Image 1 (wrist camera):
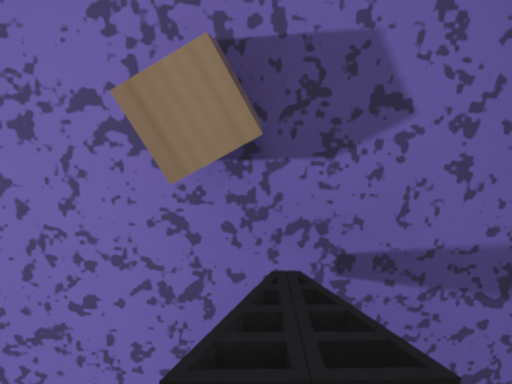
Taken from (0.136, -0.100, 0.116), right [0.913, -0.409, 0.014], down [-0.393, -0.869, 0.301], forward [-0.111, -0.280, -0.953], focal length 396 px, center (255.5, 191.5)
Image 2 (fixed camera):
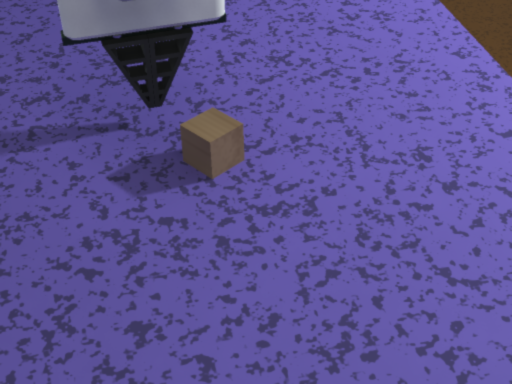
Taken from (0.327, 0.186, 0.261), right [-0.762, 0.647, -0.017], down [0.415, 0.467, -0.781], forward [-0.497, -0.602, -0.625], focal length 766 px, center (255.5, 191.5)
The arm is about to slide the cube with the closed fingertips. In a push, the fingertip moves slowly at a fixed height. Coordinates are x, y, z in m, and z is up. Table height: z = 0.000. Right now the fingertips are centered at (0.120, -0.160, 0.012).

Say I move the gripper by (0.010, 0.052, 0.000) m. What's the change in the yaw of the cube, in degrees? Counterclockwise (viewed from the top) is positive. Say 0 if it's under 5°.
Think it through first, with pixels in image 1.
The push goes from (285, 282) to (243, 107).
In image 1, it goes mostly up.
The center of mass is at (195, 107).
The push's line passes right of the center of mass.
Pushing up, right of the center of mass, turns it counterclockwise.
Answer: 27
